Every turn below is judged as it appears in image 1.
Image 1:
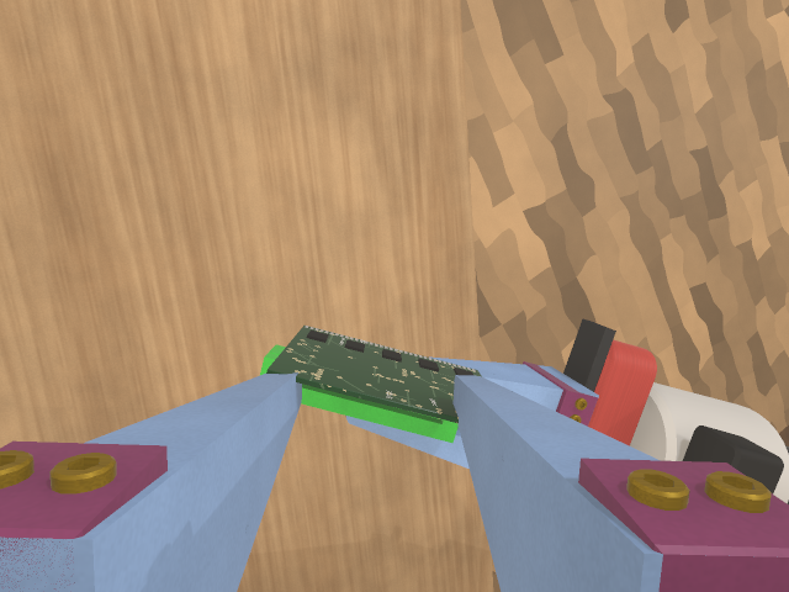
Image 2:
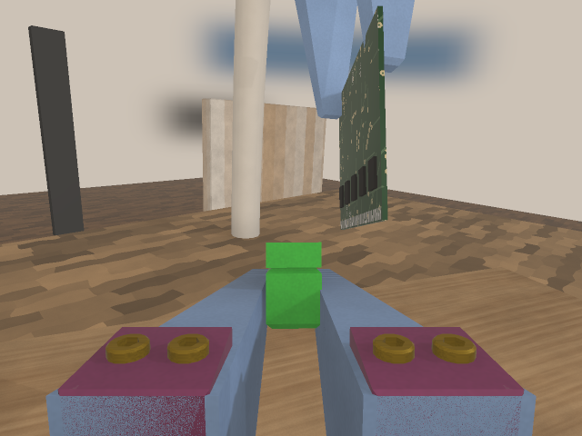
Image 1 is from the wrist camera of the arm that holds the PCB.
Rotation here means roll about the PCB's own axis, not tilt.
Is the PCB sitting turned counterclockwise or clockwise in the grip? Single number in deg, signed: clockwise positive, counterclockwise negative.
12.8

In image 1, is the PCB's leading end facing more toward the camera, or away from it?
away
